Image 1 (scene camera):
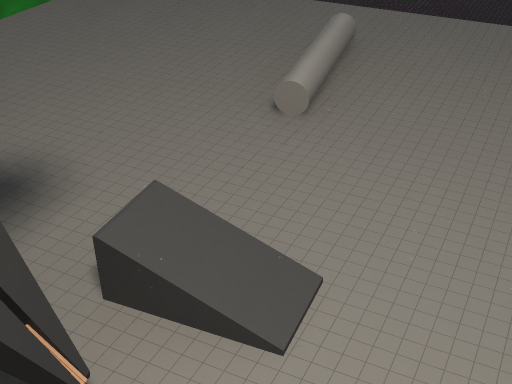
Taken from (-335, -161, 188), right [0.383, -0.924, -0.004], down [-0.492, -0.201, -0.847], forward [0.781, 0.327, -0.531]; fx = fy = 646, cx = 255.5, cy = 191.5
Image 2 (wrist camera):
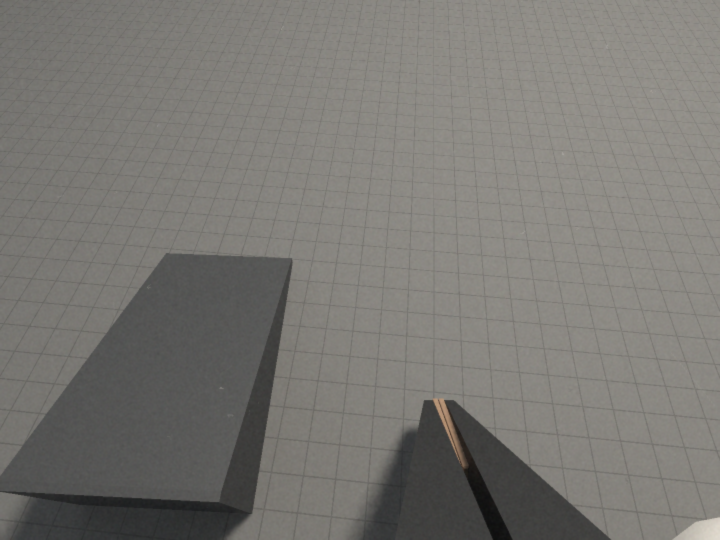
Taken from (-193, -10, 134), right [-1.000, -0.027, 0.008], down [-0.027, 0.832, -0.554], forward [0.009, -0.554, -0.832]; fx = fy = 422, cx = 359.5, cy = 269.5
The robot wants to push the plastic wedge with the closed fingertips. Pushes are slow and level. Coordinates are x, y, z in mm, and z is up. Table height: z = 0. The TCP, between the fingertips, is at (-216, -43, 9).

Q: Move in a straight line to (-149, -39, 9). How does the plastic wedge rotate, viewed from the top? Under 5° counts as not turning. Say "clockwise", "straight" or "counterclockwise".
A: clockwise
